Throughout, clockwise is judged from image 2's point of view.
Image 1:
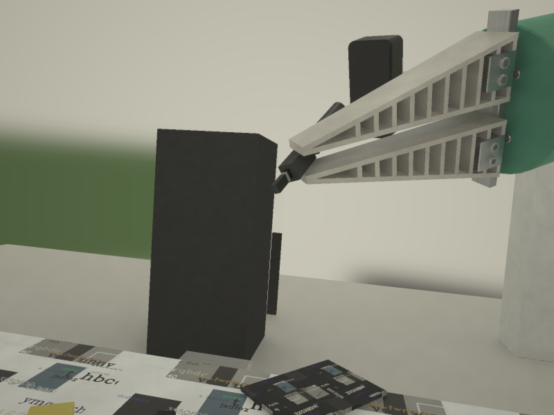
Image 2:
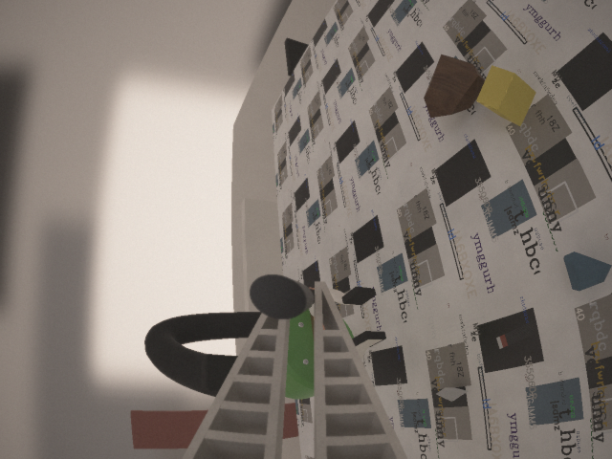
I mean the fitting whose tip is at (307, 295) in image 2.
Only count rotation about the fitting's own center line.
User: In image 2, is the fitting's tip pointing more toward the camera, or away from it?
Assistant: away

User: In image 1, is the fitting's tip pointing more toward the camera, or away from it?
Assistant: toward
